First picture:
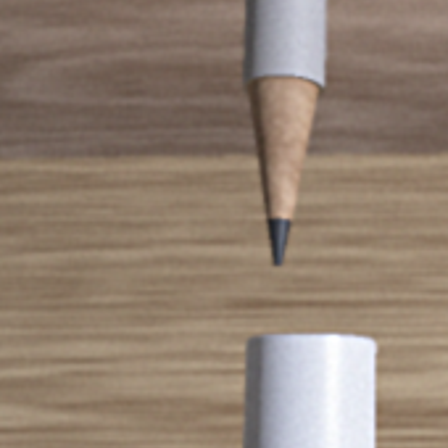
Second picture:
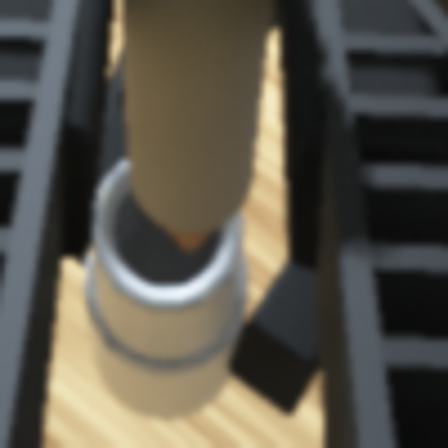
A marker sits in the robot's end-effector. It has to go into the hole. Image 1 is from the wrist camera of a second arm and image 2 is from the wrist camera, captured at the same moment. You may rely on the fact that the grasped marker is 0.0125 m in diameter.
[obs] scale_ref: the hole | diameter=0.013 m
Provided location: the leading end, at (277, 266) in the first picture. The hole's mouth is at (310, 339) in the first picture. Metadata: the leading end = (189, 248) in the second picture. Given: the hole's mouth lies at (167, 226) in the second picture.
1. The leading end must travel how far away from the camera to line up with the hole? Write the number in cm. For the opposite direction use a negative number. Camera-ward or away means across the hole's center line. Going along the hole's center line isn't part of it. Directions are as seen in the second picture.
0.54
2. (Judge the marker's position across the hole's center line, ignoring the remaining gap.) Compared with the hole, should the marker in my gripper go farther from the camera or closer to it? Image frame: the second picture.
It should go farther from the camera.
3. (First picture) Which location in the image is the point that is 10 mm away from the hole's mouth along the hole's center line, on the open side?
(311, 269)
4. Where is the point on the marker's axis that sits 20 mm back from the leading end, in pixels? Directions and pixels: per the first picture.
(281, 134)
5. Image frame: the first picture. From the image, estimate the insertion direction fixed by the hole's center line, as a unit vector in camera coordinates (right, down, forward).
[-0.02, 0.98, -0.21]
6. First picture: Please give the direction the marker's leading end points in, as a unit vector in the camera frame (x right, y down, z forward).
[-0.02, 0.98, -0.21]
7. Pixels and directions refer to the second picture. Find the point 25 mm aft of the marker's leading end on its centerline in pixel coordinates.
(191, 173)
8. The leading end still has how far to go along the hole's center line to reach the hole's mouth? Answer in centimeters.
1.10 cm
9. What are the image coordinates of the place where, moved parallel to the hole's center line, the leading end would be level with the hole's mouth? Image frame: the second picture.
(188, 276)
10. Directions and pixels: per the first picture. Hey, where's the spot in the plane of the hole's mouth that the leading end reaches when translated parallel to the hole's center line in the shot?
(275, 341)
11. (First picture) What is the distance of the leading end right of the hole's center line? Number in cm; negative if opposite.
-0.49
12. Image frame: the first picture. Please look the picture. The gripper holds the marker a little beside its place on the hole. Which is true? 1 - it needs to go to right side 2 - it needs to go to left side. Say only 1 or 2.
1
